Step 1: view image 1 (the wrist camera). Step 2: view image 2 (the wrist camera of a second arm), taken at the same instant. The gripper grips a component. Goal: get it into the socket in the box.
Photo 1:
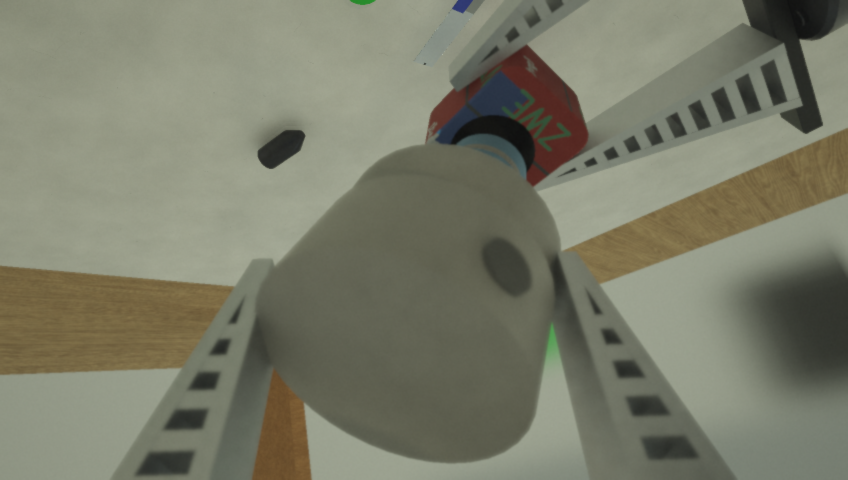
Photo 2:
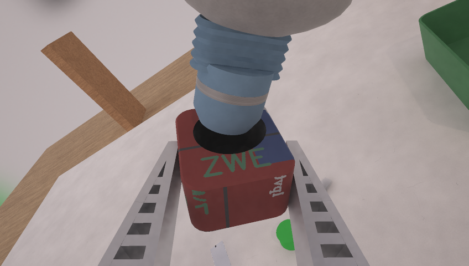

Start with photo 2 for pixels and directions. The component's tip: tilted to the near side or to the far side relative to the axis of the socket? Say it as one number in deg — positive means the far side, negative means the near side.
-6

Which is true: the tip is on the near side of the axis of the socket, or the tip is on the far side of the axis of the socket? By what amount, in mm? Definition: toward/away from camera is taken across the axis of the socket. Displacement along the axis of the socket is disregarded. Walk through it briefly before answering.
Photo 2: tip at (225, 120), socket at (229, 128)
Photo 1: tip at (489, 164), socket at (491, 153)
Let g be the gap along the axis, d the offset away from photo 2's camera, and s the offset to the right in photo 2
s ≈ -1.6 mm
In photo 2 it looks 3.5 mm out along the axis: 0.78 g + 0.62 d + 0.01 s = 3.5
In photo 1 it looks -0.8 mm across the axis (right is positive): -0.83 d - 0.56 s = -0.8
Solving: g = 2.9 mm, d = 2.0 mm
Answer: Far side, 2.0 mm
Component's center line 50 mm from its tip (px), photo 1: (447, 247)
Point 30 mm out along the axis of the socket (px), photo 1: (492, 208)
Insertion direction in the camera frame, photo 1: [0.09, -0.67, 0.74]
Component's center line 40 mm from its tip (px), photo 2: (248, 13)
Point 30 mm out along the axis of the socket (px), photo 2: (226, 57)
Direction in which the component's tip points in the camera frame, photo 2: [-0.20, 0.83, 0.52]
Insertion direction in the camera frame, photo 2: [0.02, 0.77, 0.63]
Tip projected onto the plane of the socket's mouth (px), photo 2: (225, 125)
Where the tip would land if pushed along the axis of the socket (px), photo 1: (489, 160)

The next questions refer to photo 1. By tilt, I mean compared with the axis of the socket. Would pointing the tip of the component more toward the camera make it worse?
No
